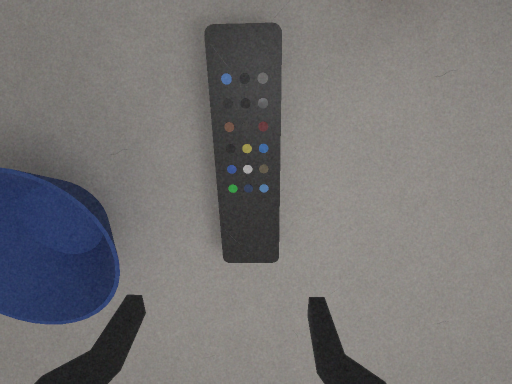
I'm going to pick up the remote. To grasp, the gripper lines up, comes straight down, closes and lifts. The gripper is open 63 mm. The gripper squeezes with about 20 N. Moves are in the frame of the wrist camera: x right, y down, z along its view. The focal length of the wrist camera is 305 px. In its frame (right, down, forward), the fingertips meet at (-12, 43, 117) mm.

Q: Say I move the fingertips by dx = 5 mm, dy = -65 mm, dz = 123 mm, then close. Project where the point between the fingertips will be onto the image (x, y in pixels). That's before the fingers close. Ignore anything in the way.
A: (247, 165)

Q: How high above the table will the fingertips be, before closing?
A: 8 mm

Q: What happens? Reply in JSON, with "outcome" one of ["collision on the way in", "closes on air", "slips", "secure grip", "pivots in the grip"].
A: {"outcome": "secure grip"}

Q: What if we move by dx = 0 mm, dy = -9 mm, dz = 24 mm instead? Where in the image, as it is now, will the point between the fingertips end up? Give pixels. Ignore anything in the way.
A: (230, 265)

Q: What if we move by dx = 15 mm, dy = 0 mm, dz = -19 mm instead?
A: (266, 327)

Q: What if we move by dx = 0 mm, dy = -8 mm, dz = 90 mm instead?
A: (238, 243)

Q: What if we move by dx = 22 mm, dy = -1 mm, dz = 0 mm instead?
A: (281, 301)

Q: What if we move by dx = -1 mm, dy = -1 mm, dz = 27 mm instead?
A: (230, 282)

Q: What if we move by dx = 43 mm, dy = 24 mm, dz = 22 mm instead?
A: (323, 339)

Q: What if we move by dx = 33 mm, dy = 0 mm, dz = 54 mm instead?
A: (293, 269)
